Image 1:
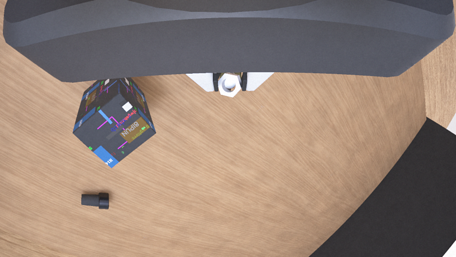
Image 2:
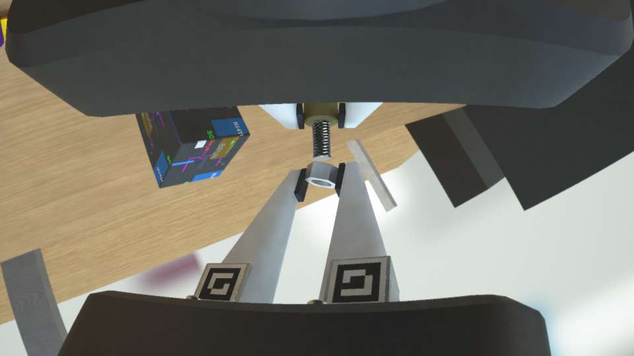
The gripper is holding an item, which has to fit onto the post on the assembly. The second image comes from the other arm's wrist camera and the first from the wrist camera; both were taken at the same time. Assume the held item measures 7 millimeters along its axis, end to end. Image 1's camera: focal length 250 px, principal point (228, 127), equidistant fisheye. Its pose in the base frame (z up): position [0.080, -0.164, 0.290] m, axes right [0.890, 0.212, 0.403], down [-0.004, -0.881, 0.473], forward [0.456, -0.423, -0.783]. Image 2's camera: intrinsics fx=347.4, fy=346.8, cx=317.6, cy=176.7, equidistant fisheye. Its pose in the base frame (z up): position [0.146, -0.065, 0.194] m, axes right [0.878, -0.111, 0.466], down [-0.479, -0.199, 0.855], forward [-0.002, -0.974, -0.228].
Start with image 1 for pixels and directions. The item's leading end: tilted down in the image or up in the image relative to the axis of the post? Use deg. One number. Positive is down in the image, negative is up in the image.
7
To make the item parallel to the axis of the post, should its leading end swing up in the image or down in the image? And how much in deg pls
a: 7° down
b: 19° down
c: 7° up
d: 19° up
c
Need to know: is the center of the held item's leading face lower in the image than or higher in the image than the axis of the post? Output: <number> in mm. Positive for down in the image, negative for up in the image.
-1
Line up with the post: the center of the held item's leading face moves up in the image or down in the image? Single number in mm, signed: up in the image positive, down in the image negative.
-1
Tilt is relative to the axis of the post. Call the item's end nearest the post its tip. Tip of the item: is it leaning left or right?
Right.
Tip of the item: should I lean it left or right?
Left.
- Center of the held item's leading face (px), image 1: (231, 83)
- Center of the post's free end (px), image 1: (229, 83)
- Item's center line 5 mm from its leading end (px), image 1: (229, 84)
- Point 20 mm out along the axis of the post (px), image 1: (228, 92)
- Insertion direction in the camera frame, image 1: [0.04, -0.42, 0.90]
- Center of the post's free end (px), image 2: (322, 158)
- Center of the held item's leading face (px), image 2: (324, 167)
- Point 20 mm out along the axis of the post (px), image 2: (323, 206)
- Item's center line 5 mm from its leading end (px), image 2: (322, 178)
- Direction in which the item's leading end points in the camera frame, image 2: [0.22, -0.94, 0.25]
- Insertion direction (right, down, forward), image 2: [-0.02, -0.98, 0.20]
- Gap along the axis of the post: 4 mm
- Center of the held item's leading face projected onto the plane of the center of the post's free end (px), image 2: (324, 157)
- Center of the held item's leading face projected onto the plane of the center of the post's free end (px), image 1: (231, 82)
